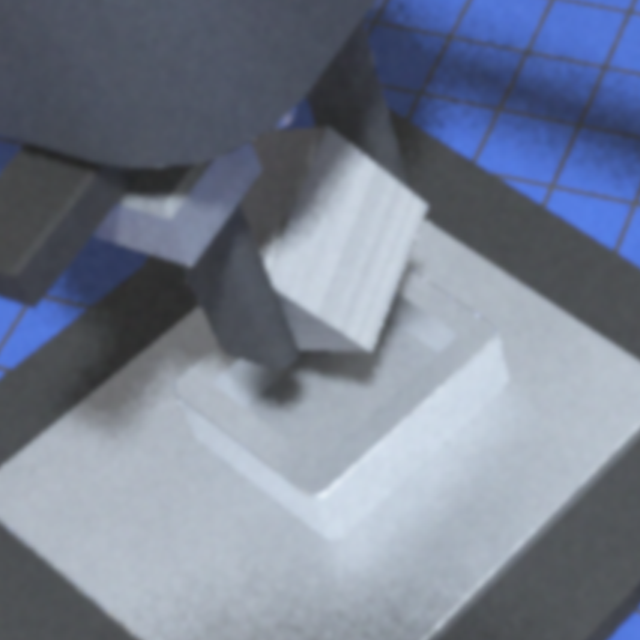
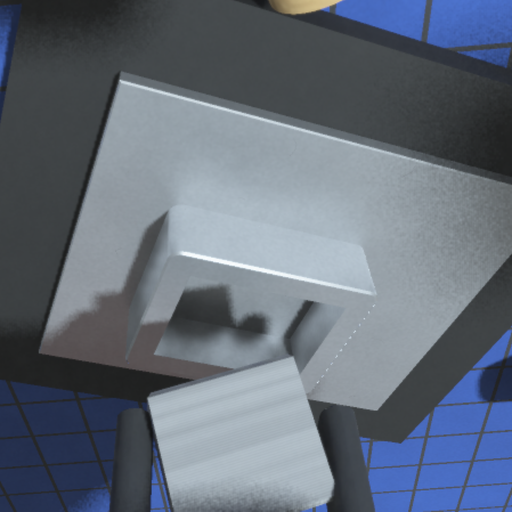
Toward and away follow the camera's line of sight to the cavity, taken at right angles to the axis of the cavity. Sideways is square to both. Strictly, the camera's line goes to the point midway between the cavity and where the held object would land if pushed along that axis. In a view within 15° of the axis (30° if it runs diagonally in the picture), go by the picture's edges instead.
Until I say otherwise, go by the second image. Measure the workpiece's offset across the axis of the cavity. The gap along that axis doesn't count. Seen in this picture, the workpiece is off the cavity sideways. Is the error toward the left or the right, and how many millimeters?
Toward the left, 6.2 mm

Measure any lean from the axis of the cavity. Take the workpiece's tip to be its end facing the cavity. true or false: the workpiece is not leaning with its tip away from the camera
true

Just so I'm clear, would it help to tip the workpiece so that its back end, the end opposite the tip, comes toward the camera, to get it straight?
Yes

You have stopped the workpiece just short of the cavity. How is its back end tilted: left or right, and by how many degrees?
Right, 12°

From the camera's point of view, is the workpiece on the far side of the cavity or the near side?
The near side

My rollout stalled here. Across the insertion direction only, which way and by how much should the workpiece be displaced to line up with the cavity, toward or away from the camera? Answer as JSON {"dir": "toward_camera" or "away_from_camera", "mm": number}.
{"dir": "away_from_camera", "mm": 4.5}
